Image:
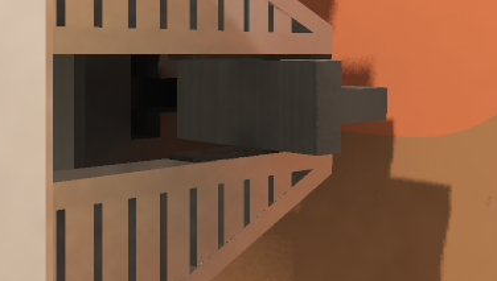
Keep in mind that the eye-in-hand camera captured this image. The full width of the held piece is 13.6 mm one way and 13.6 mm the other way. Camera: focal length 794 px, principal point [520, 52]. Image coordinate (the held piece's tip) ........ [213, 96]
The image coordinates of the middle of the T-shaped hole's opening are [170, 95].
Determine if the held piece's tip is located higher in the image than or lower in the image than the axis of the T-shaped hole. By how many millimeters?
0 mm
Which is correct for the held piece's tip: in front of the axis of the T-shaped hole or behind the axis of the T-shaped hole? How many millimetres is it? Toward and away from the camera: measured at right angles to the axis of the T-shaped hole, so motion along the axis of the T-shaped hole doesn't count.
behind, 3 mm
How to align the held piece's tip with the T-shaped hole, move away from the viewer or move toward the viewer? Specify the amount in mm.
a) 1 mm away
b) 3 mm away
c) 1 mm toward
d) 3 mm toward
d
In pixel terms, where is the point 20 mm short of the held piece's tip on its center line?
[285, 101]
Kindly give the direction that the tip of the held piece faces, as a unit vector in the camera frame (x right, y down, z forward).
[-0.81, -0.01, 0.58]
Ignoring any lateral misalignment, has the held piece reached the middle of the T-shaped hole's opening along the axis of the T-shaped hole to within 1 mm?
no
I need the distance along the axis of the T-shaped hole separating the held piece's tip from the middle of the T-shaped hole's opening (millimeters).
8 mm
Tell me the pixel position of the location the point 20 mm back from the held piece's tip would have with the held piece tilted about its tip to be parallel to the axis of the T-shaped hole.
[286, 100]
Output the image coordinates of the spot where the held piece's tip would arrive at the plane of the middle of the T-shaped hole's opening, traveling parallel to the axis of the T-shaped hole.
[187, 95]
